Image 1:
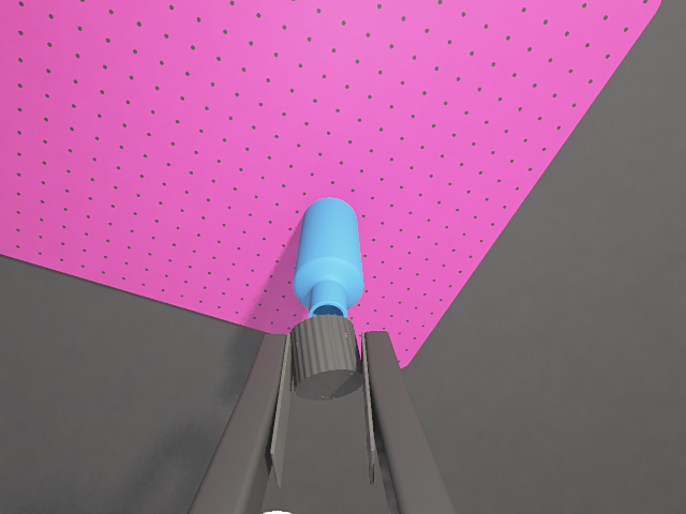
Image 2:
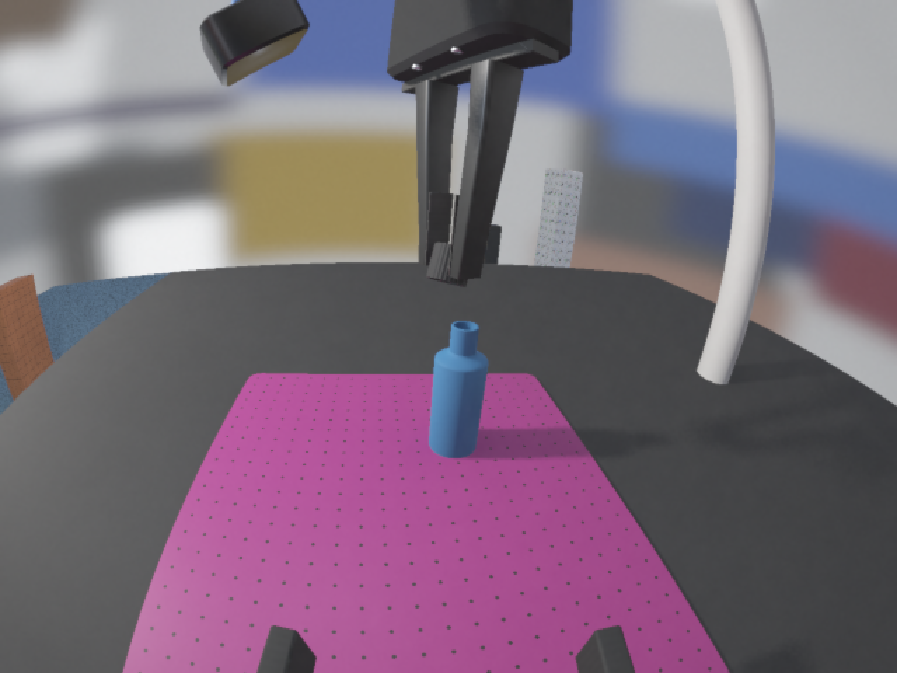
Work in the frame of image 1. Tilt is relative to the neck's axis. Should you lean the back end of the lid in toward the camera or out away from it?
toward
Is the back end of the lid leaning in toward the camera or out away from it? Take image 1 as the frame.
away
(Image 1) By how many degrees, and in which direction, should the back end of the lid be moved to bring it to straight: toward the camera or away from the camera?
18°, toward the camera
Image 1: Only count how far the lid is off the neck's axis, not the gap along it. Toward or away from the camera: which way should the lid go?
Away from the camera
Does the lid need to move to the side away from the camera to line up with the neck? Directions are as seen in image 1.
Yes
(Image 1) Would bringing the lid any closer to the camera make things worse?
Yes
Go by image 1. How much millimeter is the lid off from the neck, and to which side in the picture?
2.0 mm to the left
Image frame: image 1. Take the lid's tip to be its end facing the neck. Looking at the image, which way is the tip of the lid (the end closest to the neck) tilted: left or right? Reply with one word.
left
